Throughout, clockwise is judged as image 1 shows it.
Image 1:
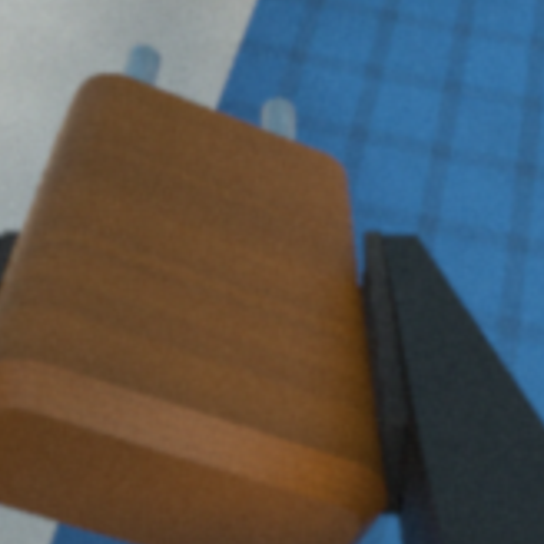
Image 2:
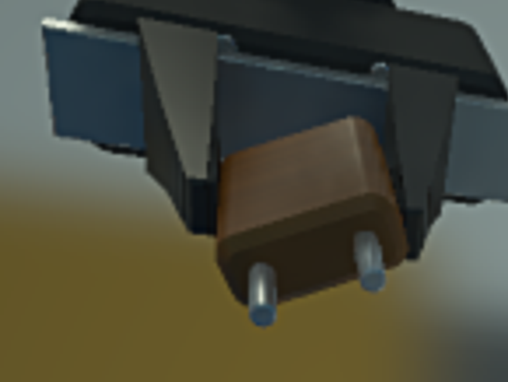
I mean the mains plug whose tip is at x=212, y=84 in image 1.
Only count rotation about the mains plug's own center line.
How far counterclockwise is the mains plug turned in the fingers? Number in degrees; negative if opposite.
-25

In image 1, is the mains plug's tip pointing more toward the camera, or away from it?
away

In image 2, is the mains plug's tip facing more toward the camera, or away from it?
toward
